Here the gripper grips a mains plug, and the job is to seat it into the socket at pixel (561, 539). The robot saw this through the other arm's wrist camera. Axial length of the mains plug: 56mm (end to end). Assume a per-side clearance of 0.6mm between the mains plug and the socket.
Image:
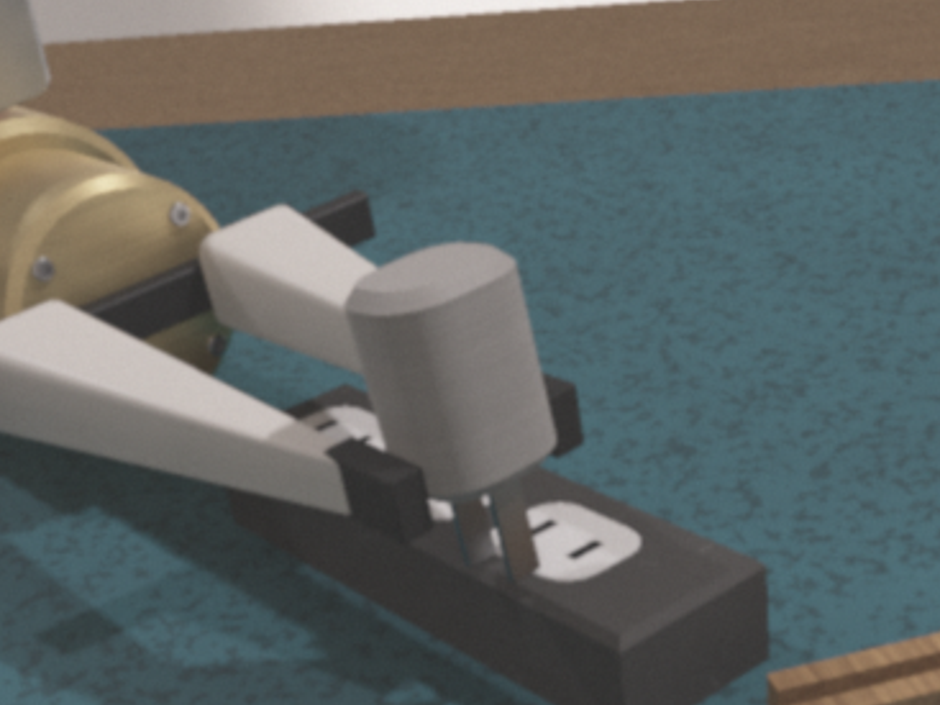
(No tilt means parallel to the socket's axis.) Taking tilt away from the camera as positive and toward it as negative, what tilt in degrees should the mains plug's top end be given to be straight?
-5°
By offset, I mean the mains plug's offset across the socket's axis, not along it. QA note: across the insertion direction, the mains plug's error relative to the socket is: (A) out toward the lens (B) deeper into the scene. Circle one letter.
A
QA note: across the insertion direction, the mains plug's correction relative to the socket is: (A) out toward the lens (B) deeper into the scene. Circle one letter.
B
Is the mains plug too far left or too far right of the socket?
left
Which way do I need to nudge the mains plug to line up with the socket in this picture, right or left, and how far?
Right, 11.3 mm
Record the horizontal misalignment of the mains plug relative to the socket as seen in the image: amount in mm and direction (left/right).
11.3 mm left
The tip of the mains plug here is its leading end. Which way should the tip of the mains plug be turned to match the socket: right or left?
Left
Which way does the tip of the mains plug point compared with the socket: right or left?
Right
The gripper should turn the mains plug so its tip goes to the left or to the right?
So the tip goes to the left.
